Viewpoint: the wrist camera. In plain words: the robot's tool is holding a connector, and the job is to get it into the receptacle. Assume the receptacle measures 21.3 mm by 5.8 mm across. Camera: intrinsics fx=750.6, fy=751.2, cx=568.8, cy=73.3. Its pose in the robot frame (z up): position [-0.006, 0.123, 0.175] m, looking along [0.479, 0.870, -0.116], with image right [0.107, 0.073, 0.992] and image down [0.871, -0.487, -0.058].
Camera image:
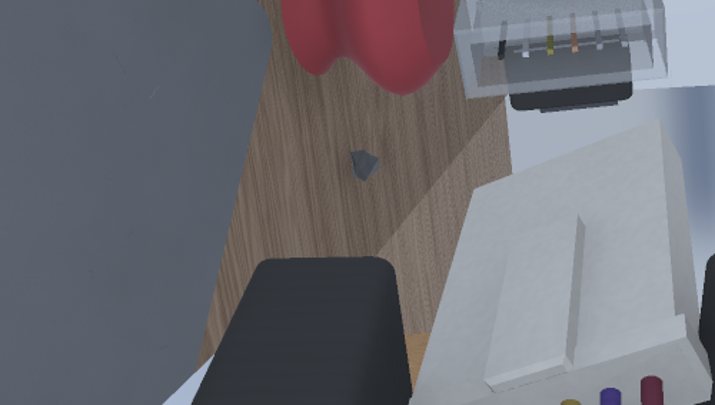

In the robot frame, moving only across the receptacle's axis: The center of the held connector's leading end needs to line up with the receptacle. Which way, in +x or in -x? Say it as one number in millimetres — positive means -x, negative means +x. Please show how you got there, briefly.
Move right ≈ -0.7 mm, along [0.06, 0.10, 0.99]
Move away from the camera ≈ -5.0 mm, along [1.00, -0.01, -0.06]
x: -0.7 × 0.06 + -5.0 × 1.0 = -5.0 mm
Answer: 5.0

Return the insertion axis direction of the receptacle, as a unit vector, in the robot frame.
[0.00, 0.99, -0.10]

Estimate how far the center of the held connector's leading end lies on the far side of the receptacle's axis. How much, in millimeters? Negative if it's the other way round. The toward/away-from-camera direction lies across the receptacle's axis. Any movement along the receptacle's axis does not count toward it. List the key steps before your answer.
Leading end at (575, 173), receptacle at (562, 56)
Gap along the axis ≈ 16.6 mm
Pushed straight in, it lands at (570, 92)
Its miss has a component of 36.3 px away from the camera
Scale that way ≈ 7.29 px/mm
Offset = 36.3 / 7.29 = 5.0 mm
Answer: 5.0

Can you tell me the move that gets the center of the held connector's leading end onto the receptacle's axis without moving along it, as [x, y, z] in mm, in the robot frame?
[-5.0, 0.0, -0.4]

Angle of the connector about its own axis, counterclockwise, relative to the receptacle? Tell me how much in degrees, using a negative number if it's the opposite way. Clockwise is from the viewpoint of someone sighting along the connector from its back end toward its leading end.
21

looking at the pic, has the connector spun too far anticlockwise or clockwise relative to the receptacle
anticlockwise

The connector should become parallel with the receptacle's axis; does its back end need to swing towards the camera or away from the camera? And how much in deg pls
away, 1°

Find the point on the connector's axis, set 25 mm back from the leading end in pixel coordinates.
(555, 371)

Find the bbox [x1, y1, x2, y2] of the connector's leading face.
[474, 115, 681, 225]

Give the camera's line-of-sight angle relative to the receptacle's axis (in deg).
27°

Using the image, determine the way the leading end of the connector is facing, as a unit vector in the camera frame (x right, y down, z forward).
[0.07, -0.46, 0.89]

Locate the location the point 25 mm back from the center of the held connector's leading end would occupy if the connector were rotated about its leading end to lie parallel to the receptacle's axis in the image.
(588, 376)
